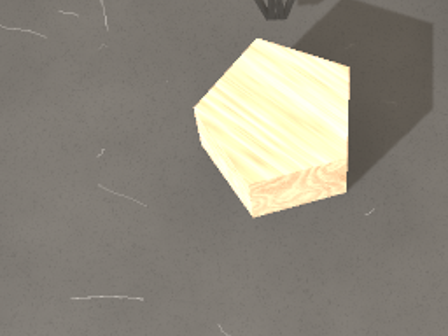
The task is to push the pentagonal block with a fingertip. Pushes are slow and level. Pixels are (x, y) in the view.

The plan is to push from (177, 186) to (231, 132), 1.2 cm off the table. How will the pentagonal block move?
It slides, and turns clockwise by about 20° (seen from above).
